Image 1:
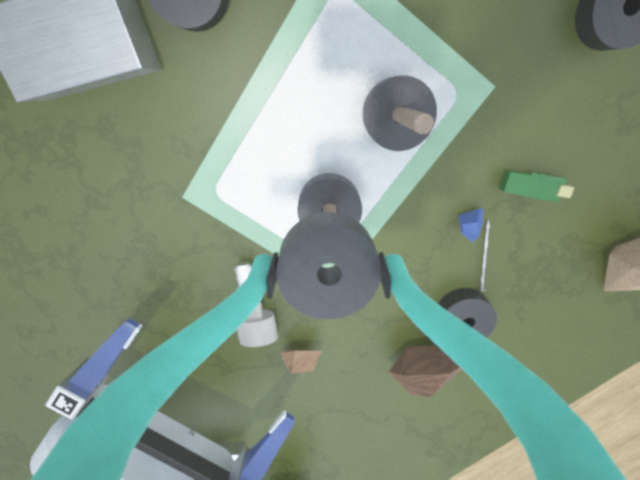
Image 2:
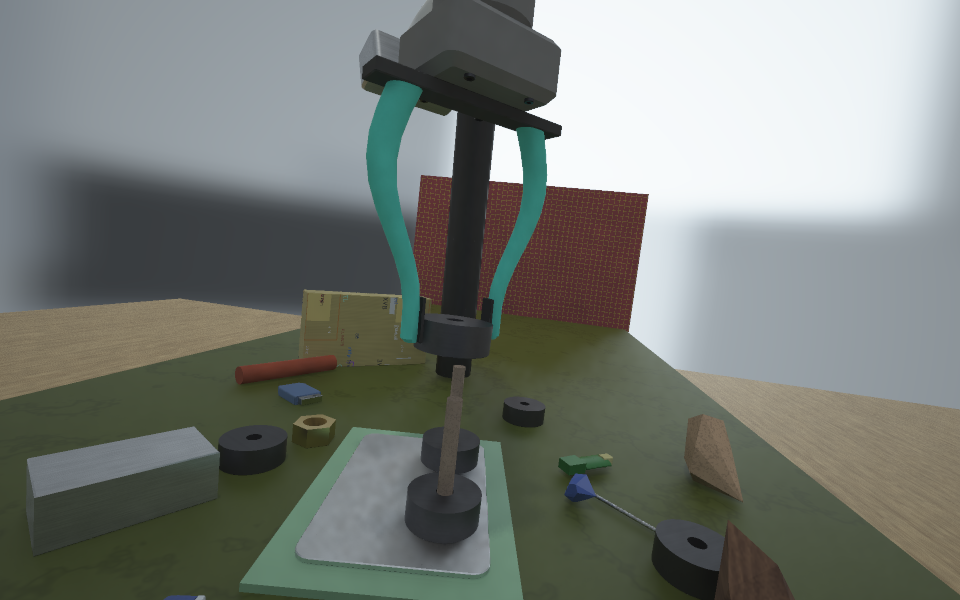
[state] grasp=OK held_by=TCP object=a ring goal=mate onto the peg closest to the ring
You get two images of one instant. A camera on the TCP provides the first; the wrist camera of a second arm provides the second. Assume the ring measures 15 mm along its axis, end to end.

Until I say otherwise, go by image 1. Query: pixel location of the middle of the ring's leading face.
(327, 257)
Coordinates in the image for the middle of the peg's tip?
(331, 243)
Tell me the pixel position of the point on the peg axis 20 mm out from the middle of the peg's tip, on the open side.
(333, 262)
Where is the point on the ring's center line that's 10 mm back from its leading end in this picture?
(328, 268)
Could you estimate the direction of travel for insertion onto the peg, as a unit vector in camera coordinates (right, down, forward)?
[-0.02, -0.39, 0.92]
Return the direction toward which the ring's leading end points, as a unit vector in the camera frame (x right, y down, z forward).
[-0.05, -0.39, 0.92]
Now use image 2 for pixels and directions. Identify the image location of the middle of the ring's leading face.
(451, 349)
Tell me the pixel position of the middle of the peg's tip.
(455, 398)
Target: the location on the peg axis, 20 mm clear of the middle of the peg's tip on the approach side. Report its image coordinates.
(459, 360)
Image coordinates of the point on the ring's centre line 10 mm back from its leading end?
(454, 330)
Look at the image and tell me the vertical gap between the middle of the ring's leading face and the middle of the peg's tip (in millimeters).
24.6 mm
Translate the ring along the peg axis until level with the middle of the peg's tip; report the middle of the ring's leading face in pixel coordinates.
(446, 396)
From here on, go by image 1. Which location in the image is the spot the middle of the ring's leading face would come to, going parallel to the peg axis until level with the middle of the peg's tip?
(326, 234)
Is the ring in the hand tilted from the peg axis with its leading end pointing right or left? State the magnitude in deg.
Left, 2°
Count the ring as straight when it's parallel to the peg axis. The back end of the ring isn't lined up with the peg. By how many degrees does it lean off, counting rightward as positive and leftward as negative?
+2°
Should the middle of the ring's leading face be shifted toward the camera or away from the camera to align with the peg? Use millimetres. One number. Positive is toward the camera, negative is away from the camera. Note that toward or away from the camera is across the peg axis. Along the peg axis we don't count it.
-4.7
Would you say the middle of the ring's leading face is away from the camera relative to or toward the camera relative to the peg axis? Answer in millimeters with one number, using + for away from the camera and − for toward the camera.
-4.7
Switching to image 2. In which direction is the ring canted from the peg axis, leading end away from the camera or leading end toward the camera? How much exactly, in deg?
Toward, 1°
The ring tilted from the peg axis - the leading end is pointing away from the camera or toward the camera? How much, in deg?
Toward, 1°
